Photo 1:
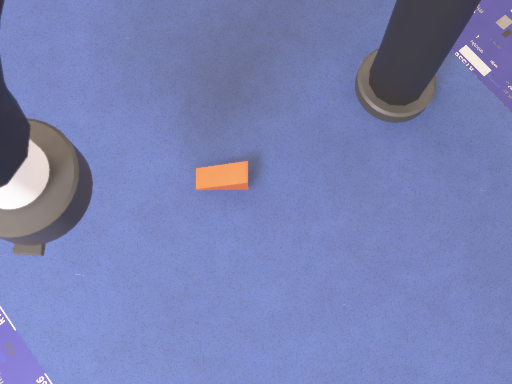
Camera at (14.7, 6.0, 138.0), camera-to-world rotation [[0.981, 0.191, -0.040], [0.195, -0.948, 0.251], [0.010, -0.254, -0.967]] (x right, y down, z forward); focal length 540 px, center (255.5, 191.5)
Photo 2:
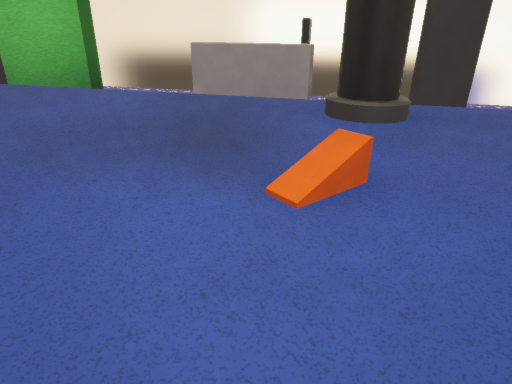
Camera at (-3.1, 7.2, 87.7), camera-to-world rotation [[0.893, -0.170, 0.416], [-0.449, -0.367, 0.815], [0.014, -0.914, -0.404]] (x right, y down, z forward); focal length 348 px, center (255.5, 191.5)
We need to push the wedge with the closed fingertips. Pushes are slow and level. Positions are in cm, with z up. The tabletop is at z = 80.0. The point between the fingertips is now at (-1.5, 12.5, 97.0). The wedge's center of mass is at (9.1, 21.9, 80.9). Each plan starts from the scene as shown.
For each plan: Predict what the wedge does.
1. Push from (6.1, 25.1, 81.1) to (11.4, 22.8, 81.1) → It slides, and turns clockwise by about 20° (seen from above).
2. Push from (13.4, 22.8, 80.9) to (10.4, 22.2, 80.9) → It slides along with almost no turn.
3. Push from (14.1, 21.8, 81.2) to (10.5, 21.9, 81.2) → It slides along with almost no turn.
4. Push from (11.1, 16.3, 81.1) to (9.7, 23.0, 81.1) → It slides, and turns counterclockwise by about 35° (seen from above).
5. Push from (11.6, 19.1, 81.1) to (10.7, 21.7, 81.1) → It slides, and turns counterclockwise by about 25° (seen from above).
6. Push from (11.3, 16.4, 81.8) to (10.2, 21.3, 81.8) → It slides, and turns counterclockwise by about 20° (seen from above).
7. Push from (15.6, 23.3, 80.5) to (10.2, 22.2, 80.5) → It slides along with almost no turn.
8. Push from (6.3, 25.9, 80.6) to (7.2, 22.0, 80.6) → It slides, and turns counterclockwise by about 35° (seen from above).
